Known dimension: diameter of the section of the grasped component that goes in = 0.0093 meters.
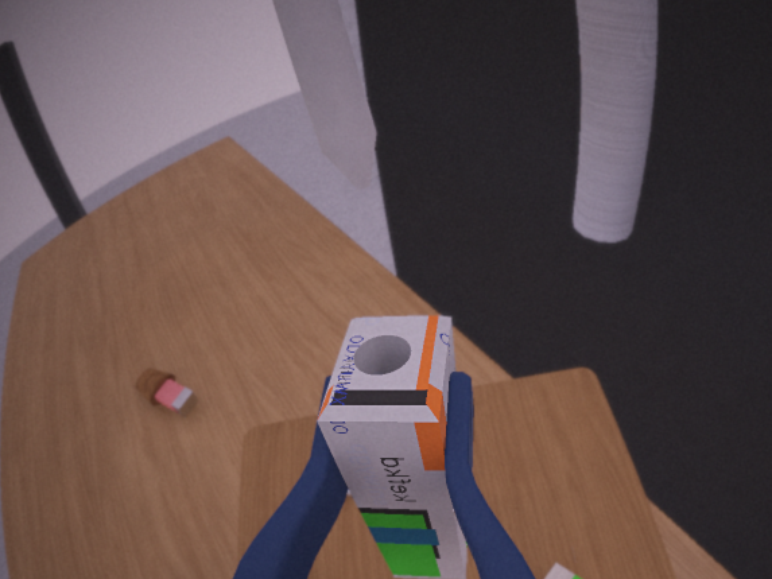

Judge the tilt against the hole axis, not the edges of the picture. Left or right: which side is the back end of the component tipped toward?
Left
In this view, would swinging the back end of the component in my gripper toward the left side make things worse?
Yes
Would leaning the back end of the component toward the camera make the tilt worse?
No
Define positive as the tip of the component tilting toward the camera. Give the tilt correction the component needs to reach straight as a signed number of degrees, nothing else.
-6
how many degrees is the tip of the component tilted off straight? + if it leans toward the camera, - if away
+6°
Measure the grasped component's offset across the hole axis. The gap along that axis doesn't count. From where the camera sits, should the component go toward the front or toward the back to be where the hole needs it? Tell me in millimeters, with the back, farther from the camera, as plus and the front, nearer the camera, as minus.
-16 mm
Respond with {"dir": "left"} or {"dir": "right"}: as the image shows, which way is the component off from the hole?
{"dir": "right"}
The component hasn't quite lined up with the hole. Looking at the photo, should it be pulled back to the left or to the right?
It should be pulled back to the left.
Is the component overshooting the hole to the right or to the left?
right
